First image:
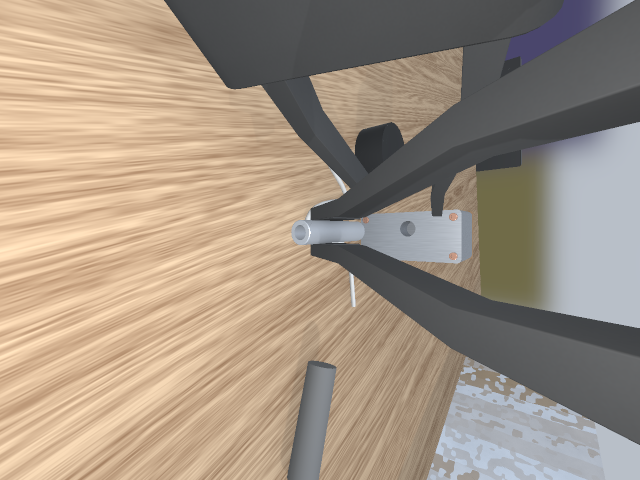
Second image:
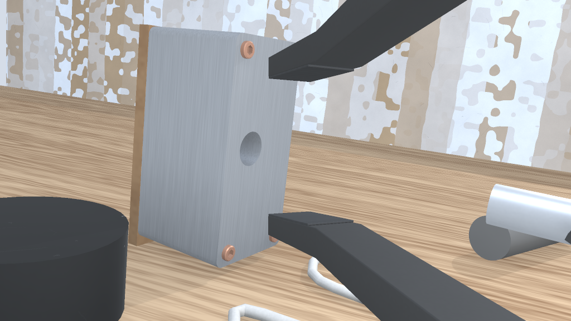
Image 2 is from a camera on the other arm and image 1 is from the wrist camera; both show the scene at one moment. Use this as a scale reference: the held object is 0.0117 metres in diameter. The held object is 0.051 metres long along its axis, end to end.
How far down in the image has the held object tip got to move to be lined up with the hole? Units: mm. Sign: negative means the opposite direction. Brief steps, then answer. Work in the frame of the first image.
Tip at (356, 231), hole at (407, 228)
Gap along the axis ≈ 86.3 mm
Pushed straight in, it lands at (407, 229)
Its miss has a component of 1.0 px down in the image
Scale that way ≈ 1.18 px/mm
Offset = 1.0 / 1.18 = 0.8 mm
=> -0.8
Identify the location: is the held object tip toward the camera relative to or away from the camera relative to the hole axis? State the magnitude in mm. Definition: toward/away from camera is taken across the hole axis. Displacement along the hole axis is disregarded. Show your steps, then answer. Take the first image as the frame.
The first image: tip at (356, 231), hole at (407, 228)
The second image: tip at (491, 203), hole at (250, 148)
Let g be the gap along the axis, d the offset away from the first image's camera, and s the offset downward in the first image
s ≈ 0.9 mm
In the first image it looks 29.8 mm out along the axis: 0.35 g + 0.94 d = 29.8
In the second image it looks 70.0 mm out along the axis: 0.81 g + 0.13 d + 0.58 s = 70.0
Solving: g = 85.8 mm, d = -0.3 mm
=> toward, 0.3 mm
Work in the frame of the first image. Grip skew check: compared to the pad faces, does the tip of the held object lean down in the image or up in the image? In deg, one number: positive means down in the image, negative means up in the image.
-2
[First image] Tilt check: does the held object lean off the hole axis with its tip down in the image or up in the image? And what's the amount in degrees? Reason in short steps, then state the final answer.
Tip at (356, 231)
50 mm back along its center line: (301, 232)
If it were straight, that would be at (301, 232)
The difference has a component of 0.0 px down in the image
At about 2.15 px/mm, that's 0.0 / 2.15 = 0.0 mm
Its rear end leans asin(0.0 / 50) = 0° that way
=> 0 degrees
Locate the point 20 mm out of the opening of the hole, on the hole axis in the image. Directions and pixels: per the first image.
(398, 228)
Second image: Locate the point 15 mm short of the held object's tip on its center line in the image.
(550, 217)
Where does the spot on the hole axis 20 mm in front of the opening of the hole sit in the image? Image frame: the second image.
(295, 159)
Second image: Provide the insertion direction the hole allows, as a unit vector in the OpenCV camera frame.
[-0.82, -0.19, 0.53]
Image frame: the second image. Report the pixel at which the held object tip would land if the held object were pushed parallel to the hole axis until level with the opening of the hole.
(252, 148)
